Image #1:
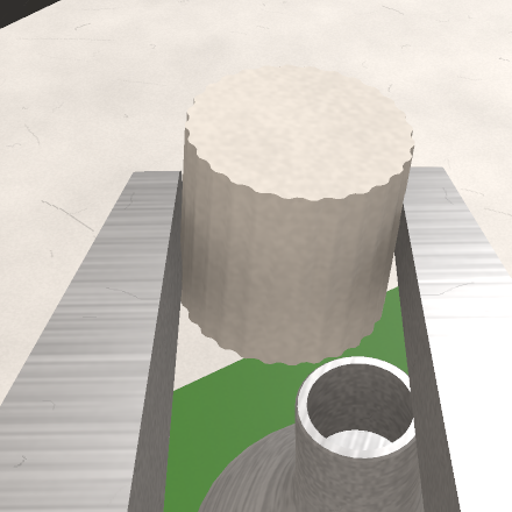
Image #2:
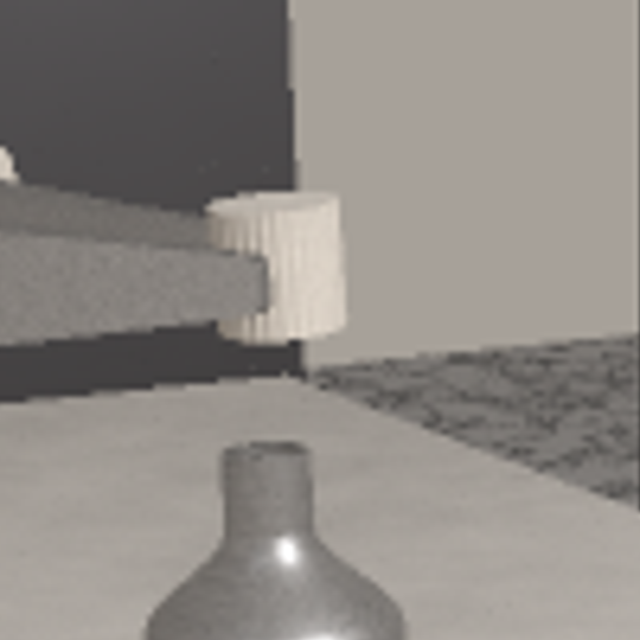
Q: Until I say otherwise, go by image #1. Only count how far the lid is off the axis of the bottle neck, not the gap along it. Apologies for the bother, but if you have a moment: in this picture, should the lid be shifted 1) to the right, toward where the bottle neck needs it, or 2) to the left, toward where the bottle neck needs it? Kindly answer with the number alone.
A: 1
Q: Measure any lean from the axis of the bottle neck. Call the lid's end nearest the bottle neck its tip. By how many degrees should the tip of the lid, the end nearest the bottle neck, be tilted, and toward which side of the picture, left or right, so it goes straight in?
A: 6° to the right
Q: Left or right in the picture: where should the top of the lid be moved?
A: Left
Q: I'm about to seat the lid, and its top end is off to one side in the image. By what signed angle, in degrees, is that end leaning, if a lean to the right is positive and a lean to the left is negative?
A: 6°
